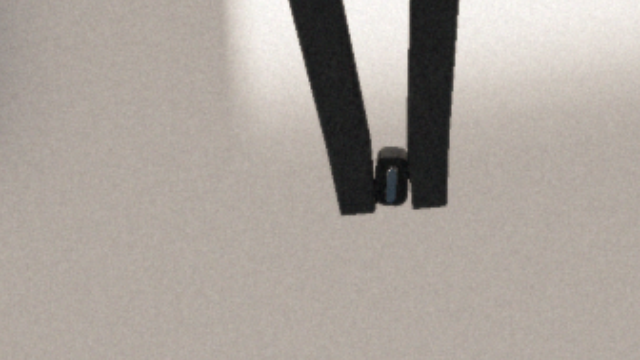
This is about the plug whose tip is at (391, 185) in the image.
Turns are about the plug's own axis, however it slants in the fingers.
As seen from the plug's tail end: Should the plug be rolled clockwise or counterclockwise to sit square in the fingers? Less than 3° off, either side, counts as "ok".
clockwise

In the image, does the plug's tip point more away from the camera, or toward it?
toward

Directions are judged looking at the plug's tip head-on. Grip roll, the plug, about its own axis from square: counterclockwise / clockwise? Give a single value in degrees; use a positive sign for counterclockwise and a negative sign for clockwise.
-9

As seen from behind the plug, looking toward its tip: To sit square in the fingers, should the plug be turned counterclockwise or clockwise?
clockwise

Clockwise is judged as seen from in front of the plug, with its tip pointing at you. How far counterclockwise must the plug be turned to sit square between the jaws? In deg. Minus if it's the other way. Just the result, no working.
9
